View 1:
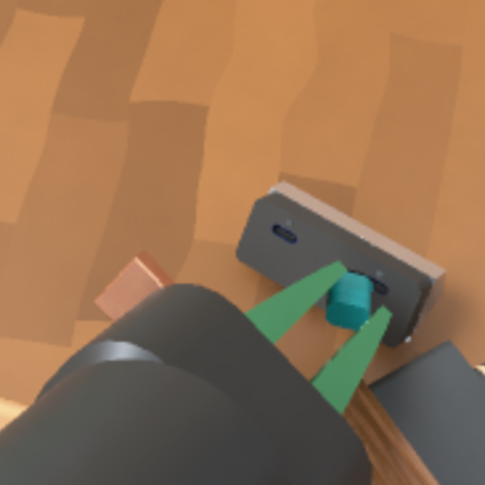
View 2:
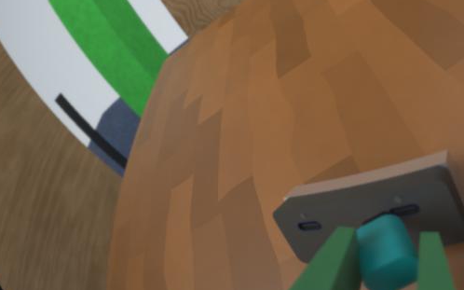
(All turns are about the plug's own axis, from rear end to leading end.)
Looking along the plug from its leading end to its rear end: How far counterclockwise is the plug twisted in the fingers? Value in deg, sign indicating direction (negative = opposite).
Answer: -28

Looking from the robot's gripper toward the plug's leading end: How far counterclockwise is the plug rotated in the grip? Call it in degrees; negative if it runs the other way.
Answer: 28
